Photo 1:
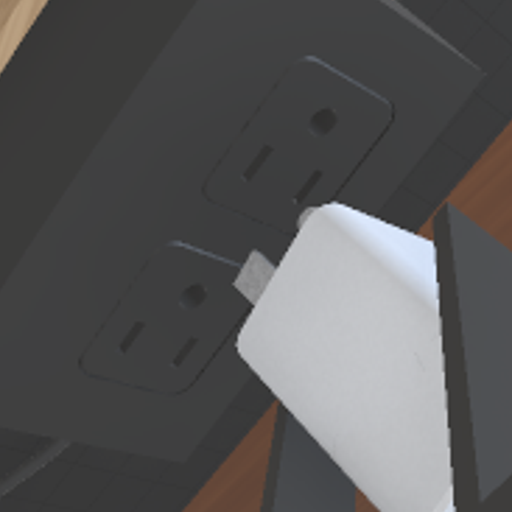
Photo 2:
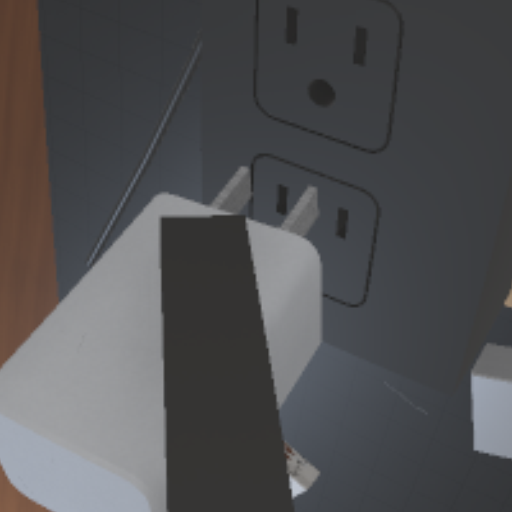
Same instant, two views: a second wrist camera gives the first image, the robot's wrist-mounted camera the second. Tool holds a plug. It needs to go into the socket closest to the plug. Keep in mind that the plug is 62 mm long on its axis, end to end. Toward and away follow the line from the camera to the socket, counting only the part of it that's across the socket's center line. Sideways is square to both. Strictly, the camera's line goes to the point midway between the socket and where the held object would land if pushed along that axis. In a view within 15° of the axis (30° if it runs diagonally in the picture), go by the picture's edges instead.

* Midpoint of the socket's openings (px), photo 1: [301, 150]
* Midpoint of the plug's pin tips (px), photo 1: [290, 249]
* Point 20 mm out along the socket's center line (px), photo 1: [366, 220]
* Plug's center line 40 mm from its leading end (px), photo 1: [438, 389]
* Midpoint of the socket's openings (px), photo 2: [309, 232]
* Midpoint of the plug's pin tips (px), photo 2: [282, 211]
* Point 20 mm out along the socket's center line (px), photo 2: [253, 295]
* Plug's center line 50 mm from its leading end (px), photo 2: [118, 429]
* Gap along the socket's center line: 10.8 mm
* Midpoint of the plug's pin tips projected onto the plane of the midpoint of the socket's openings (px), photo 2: [312, 179]
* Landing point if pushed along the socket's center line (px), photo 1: [258, 211]
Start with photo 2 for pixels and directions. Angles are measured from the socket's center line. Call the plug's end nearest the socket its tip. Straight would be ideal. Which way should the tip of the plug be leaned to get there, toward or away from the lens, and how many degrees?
Away from the lens, 3.8°
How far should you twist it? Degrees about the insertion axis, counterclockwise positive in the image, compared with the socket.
-3.0
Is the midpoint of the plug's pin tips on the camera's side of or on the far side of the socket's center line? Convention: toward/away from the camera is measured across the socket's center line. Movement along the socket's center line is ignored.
Camera's side
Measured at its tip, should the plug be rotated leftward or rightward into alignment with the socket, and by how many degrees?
Rightward, 6.0°
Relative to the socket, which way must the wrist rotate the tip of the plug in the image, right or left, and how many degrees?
Right, 6.0 degrees
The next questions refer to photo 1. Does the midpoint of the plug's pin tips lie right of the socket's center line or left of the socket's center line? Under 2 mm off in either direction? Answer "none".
Left
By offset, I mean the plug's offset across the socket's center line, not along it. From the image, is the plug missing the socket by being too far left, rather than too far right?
Yes
